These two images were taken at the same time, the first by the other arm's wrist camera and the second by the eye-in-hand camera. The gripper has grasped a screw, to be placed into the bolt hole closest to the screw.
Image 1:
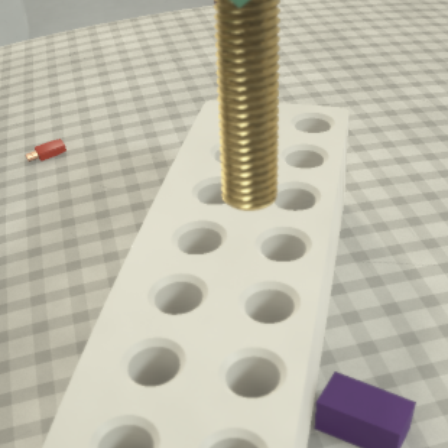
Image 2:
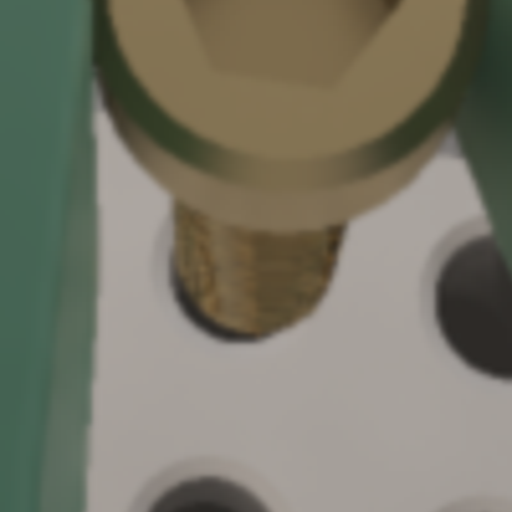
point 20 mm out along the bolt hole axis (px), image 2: (244, 238)
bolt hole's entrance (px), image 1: (269, 301)
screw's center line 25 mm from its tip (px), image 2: (262, 197)
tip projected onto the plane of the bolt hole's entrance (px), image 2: (244, 309)
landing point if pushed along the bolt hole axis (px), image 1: (254, 302)
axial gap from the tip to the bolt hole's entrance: 41.7 mm

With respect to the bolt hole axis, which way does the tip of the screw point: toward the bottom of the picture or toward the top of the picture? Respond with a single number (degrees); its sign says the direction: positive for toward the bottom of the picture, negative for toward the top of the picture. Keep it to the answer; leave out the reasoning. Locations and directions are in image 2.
1
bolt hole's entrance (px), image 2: (239, 267)

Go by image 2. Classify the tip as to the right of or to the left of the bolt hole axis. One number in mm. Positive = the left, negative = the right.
-0.4
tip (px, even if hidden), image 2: (256, 250)

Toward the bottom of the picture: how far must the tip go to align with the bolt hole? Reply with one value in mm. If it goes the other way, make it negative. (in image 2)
-4.7
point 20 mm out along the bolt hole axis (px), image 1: (268, 254)
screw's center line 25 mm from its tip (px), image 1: (248, 119)
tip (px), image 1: (250, 196)
